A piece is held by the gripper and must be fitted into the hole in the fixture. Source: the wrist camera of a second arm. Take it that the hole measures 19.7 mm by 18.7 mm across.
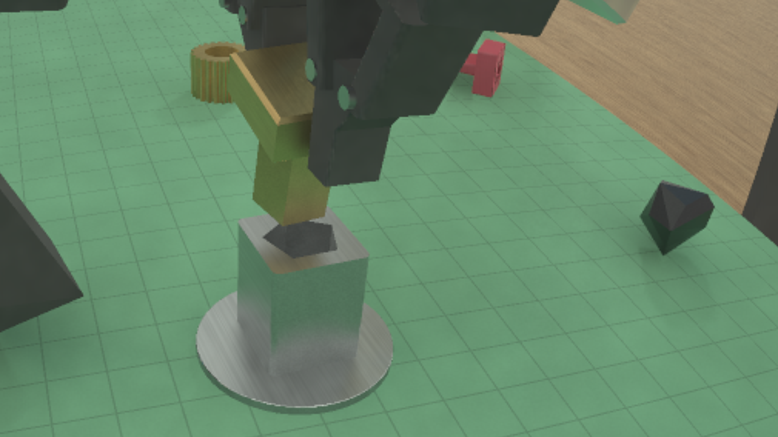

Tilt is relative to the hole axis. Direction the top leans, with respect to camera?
Toward the camera.

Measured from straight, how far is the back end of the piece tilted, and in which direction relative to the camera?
14°, toward the camera

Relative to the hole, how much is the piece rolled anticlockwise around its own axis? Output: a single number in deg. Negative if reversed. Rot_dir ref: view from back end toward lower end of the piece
2

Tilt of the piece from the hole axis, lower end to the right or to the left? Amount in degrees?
left, 5 degrees

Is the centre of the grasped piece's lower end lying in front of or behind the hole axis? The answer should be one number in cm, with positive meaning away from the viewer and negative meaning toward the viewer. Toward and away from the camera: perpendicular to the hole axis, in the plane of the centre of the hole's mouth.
0.4

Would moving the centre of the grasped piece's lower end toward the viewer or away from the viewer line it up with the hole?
toward

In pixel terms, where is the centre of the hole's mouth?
(302, 237)

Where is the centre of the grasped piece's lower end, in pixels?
(290, 200)

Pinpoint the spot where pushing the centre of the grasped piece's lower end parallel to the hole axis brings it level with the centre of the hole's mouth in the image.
(289, 227)

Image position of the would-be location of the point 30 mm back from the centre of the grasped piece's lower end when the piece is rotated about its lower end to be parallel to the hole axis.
(295, 91)
